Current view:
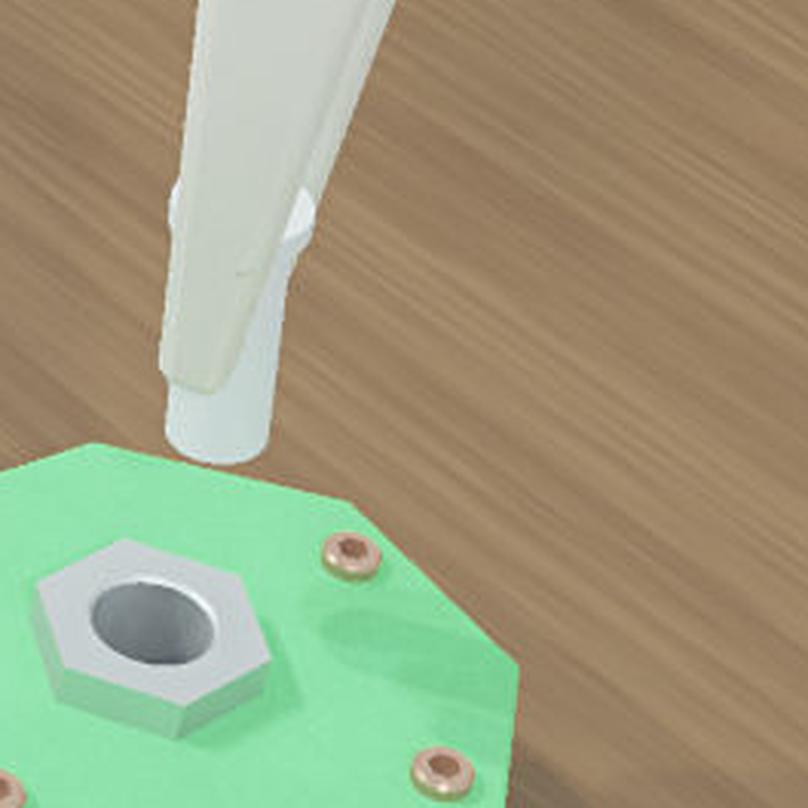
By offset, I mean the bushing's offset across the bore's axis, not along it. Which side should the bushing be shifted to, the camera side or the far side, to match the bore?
The camera side, 10.0 mm.
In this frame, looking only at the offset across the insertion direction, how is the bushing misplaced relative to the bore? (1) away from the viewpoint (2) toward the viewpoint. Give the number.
1
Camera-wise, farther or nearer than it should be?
Farther
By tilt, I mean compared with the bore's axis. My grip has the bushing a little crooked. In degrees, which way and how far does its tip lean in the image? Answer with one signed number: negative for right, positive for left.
-6°
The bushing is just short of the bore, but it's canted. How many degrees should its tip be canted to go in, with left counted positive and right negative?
+6°
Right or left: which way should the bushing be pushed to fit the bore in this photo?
It should be pushed to the left.
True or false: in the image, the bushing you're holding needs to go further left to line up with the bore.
True
